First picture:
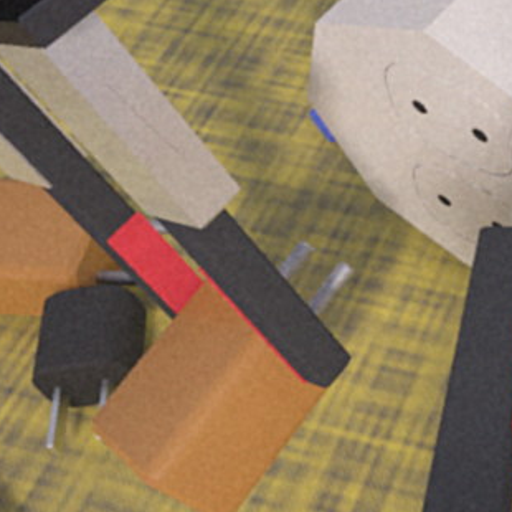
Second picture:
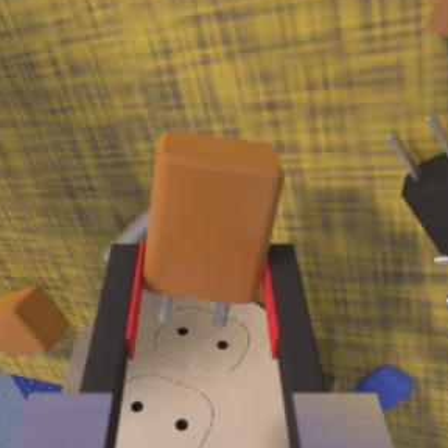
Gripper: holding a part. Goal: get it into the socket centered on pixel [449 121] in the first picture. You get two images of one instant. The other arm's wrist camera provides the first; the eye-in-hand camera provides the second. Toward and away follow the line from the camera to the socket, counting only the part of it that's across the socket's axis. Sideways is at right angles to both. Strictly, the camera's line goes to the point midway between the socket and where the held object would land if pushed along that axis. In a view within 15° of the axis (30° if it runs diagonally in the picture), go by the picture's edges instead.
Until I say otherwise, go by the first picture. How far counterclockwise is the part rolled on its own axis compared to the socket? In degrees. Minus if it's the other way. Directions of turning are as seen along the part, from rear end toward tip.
24

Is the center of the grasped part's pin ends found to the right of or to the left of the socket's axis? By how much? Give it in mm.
0 mm

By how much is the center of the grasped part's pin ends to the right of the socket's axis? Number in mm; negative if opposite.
0

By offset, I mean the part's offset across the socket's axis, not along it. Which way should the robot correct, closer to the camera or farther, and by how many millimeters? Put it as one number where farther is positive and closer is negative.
-15 mm

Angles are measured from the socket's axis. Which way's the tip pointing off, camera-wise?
Toward the camera.

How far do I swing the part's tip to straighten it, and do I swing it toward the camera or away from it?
13°, away from the camera
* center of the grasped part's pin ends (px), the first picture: (327, 255)
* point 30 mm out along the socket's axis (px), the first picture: (375, 203)
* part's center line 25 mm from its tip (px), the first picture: (261, 339)
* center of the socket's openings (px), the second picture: (159, 415)
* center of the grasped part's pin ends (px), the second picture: (191, 322)
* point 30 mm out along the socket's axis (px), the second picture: (154, 365)
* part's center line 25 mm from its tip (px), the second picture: (202, 260)
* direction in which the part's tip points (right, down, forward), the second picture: [-0.14, 0.88, 0.44]
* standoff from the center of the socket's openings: 42 mm
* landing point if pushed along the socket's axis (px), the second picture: (193, 395)
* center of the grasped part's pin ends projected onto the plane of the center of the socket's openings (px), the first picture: (431, 140)

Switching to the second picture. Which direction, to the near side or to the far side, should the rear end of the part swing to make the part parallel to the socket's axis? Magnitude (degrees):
near side, 10°

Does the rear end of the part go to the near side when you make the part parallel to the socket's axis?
yes
